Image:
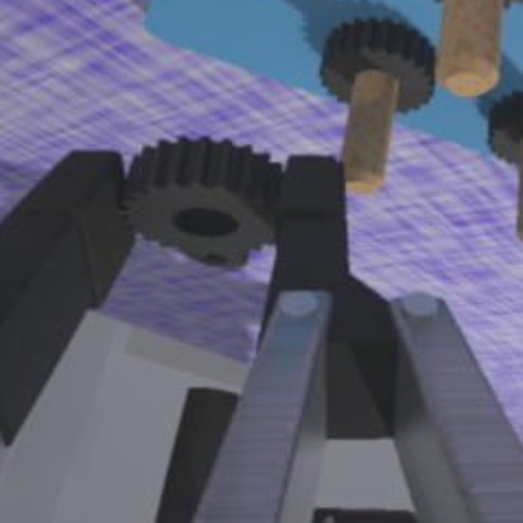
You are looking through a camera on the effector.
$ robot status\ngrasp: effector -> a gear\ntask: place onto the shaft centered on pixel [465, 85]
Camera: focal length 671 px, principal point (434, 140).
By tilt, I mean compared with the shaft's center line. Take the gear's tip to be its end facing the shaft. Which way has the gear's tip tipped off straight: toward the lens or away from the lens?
Away from the lens, by 5°.

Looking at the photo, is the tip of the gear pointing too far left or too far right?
It's pointing too far left.

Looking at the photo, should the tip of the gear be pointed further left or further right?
It should be pointed further right.

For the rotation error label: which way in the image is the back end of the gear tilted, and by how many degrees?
Right, 7°

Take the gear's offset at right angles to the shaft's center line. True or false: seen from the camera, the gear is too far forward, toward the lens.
False

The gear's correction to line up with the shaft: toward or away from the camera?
Toward

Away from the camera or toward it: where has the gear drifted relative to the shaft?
Away from it

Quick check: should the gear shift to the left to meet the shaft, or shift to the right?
It should shift to the right.

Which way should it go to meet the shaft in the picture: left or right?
Right

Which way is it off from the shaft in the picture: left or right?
Left
